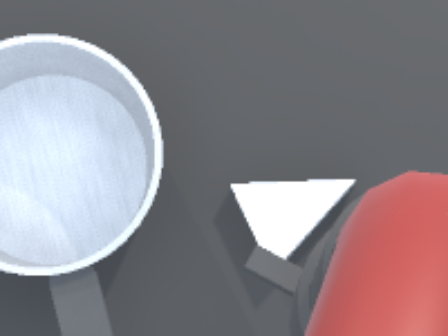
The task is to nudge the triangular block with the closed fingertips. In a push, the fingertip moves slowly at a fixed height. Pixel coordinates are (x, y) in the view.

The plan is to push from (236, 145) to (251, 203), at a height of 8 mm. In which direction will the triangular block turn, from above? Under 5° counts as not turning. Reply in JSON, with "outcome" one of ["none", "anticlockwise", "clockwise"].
{"outcome": "anticlockwise"}

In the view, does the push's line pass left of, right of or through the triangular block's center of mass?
Left of it

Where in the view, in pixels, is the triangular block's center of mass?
(286, 213)
